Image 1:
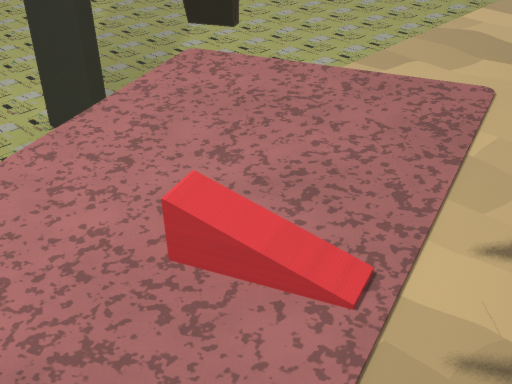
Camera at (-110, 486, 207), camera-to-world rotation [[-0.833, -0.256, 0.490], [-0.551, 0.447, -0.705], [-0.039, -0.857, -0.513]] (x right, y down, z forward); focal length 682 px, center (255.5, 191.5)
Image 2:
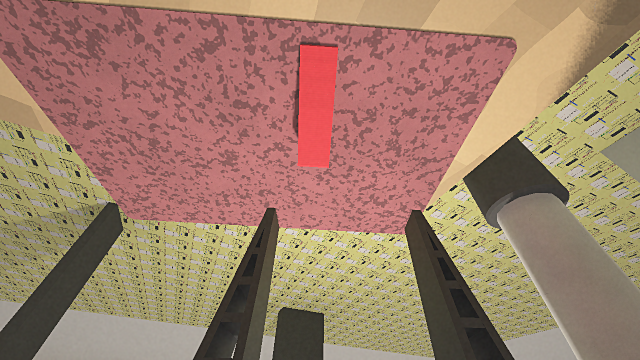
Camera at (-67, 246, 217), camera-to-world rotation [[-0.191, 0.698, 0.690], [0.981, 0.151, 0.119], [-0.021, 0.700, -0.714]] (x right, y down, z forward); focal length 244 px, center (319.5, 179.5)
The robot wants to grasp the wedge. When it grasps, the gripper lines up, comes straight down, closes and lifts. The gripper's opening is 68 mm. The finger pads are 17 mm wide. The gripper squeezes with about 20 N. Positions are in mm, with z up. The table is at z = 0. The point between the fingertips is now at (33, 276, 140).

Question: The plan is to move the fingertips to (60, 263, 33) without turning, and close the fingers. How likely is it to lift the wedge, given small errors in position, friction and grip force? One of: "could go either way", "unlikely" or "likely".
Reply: unlikely
